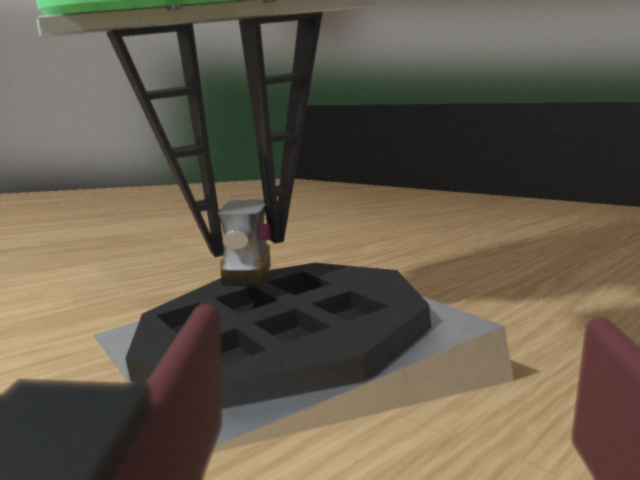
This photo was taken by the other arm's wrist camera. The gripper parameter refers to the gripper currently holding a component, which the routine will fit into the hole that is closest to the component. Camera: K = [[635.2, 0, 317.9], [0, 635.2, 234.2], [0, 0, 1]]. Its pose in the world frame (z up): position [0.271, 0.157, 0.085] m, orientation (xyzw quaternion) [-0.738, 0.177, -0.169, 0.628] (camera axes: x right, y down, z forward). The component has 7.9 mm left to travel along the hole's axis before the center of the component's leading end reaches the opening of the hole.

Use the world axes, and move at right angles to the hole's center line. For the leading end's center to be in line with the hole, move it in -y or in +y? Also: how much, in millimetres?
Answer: -y, 3 mm
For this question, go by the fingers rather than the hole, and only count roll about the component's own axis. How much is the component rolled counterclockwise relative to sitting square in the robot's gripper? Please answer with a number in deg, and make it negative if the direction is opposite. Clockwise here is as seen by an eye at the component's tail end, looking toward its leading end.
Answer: -28.7
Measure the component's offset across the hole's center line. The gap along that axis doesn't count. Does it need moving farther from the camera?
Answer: No.
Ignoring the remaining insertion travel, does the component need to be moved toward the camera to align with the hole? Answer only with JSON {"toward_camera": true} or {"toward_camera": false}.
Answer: {"toward_camera": true}
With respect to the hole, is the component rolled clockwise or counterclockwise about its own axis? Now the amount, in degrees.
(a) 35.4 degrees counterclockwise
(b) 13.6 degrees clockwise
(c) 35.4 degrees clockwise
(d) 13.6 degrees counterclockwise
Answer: c
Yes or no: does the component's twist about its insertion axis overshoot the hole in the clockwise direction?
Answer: Yes
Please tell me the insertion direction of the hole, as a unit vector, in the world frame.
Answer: [0.18, 0.01, -0.98]
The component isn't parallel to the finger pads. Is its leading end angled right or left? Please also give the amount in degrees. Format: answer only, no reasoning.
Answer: Left, 4.7 degrees
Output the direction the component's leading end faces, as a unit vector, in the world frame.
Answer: [0.10, 0.07, -0.99]
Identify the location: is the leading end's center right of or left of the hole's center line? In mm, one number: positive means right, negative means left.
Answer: 2
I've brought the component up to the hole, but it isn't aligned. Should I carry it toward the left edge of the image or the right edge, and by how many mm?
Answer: The left edge, 2 mm
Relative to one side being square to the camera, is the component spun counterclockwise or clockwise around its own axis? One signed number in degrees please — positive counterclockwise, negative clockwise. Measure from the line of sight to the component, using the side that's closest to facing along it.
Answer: -12.0
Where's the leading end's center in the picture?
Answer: [247, 276]
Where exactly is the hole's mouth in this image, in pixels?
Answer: [245, 299]
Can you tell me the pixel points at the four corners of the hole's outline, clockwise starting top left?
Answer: [213, 298], [252, 286], [280, 300], [238, 313]
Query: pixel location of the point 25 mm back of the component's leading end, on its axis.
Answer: [243, 217]
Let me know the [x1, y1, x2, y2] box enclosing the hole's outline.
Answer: [213, 286, 280, 313]
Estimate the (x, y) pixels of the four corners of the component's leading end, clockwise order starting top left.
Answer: [234, 268], [269, 268], [260, 286], [222, 286]
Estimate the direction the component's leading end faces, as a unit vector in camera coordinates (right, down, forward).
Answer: [0.03, 0.97, 0.26]
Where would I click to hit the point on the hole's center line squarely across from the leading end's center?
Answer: [242, 280]
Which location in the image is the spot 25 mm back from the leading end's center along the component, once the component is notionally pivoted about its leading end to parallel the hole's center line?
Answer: [237, 217]
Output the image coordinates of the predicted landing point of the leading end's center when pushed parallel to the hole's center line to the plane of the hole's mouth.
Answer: [250, 294]
